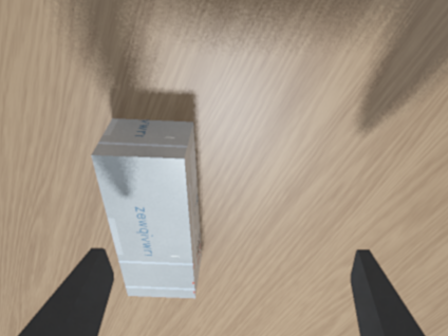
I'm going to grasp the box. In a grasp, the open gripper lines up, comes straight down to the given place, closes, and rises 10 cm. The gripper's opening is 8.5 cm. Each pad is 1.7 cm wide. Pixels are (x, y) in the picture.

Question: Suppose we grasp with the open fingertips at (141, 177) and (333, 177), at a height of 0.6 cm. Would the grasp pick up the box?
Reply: No
